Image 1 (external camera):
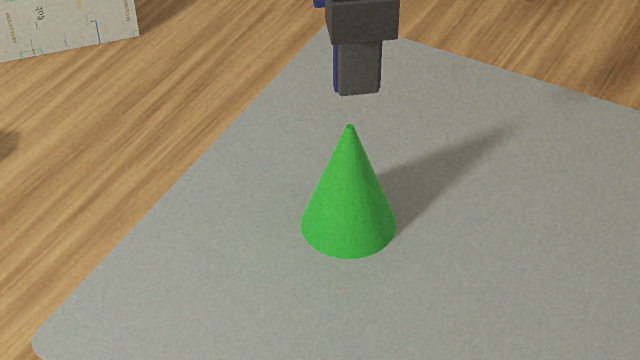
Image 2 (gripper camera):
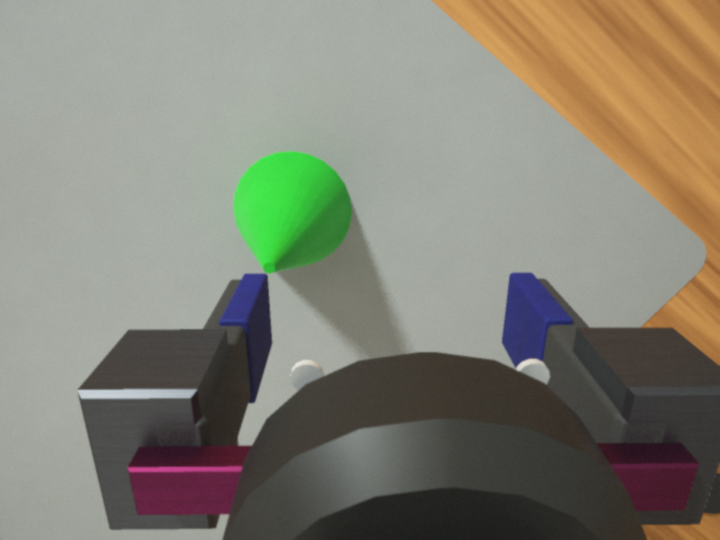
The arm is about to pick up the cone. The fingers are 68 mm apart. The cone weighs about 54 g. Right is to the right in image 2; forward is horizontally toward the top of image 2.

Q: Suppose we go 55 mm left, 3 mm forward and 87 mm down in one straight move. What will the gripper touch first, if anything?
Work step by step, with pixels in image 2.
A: Path of the gripper's tip: (388, 309) to (250, 217)
Height above the table: 97 mm to 10 mm
After 96 mm, a finger hits the cone at (337, 223).
Answer: The cone
